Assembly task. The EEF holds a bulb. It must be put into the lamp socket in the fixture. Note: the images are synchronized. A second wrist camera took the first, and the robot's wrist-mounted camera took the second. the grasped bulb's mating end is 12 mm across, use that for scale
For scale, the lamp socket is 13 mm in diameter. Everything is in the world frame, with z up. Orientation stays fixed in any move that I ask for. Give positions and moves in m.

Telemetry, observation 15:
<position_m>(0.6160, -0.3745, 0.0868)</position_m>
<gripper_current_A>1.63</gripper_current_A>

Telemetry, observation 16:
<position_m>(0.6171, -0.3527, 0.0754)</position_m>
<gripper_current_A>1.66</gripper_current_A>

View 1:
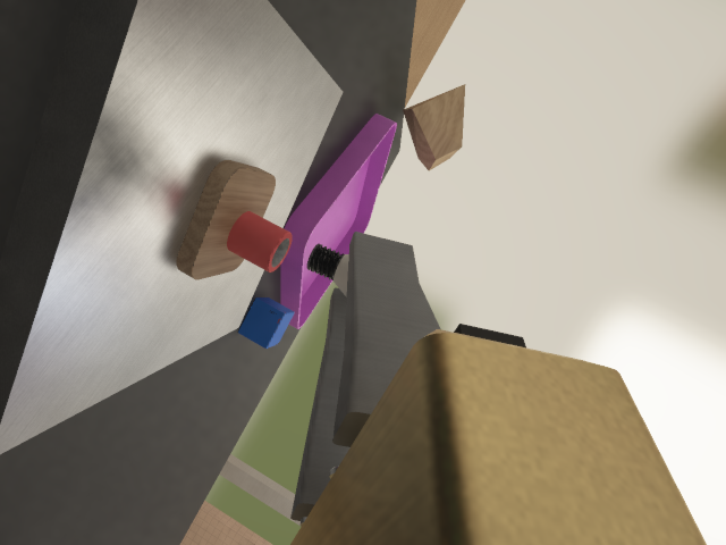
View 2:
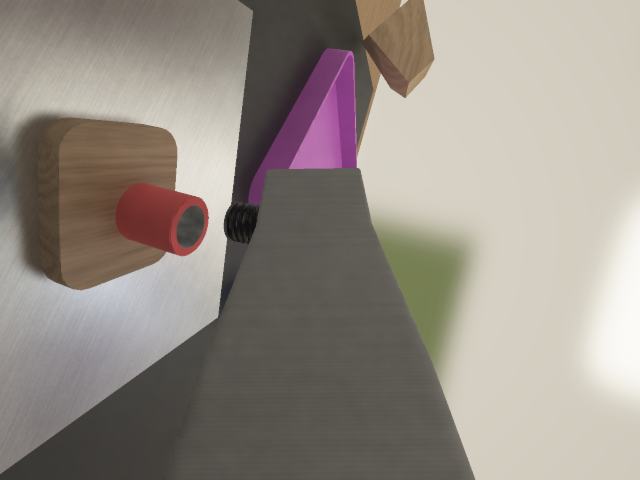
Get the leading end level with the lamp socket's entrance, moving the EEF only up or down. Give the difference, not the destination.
(0.0000, 0.0000, -0.0117)
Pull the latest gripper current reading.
1.66 A
